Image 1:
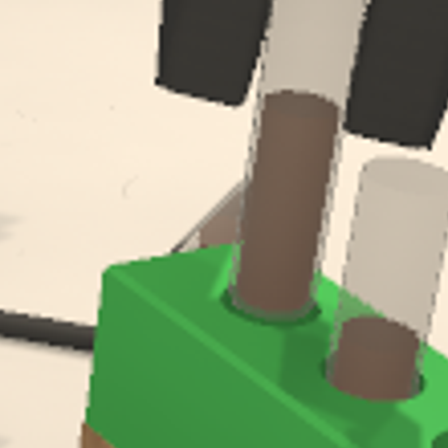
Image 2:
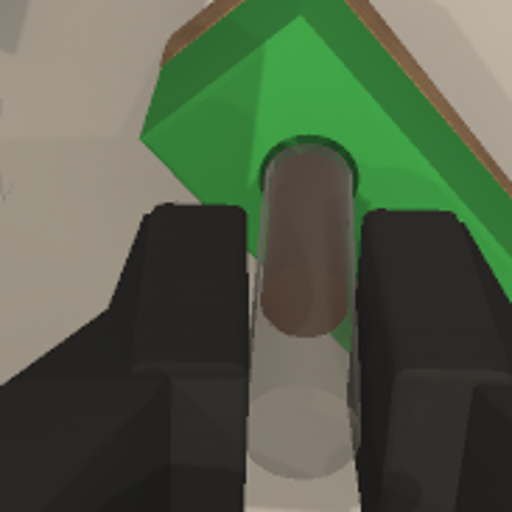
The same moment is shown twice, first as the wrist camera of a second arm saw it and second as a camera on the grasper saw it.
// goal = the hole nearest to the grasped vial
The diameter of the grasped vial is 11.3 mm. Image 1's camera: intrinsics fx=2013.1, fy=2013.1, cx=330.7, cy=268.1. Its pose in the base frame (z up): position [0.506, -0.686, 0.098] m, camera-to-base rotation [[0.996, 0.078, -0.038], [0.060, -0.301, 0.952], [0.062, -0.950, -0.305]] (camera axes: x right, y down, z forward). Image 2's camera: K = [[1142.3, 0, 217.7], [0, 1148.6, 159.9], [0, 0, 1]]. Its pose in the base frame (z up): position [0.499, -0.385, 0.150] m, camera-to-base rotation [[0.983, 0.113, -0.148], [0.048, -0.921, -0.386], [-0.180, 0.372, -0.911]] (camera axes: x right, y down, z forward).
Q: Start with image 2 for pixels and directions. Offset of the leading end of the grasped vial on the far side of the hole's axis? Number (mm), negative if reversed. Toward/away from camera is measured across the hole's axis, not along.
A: -0.2
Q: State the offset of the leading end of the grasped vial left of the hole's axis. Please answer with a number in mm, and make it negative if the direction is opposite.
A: 0.0
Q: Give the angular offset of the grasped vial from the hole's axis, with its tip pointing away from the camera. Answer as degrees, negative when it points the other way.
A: 0.0
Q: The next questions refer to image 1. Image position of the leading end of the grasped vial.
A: (270, 302)
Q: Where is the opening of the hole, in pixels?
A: (270, 303)
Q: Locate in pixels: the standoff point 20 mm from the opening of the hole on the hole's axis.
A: (293, 159)
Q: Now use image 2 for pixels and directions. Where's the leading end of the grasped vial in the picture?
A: (308, 178)
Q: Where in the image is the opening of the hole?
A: (308, 179)
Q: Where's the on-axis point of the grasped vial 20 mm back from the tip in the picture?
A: (305, 265)
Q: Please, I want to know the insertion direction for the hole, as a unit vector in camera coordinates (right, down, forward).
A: [0.08, -0.48, 0.87]
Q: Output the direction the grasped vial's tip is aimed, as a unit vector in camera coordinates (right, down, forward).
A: [0.09, -0.48, 0.87]
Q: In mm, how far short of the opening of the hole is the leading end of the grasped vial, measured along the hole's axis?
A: 0.2 mm
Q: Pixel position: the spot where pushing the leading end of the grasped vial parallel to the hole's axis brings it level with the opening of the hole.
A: (308, 178)
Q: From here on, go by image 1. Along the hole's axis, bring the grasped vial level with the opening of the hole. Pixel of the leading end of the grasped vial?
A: (270, 303)
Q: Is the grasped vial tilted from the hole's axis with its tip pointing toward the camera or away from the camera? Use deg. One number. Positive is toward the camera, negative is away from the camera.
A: 0.0
